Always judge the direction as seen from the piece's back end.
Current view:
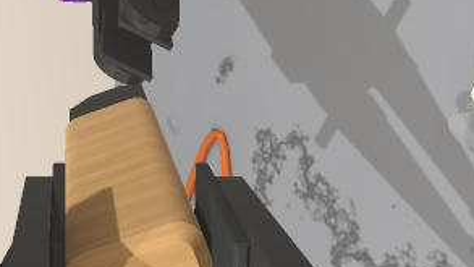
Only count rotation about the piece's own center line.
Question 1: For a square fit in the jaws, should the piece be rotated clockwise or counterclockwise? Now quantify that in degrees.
Clockwise, 20 degrees
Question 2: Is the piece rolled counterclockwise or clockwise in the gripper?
Counterclockwise
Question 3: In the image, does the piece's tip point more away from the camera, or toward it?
Away
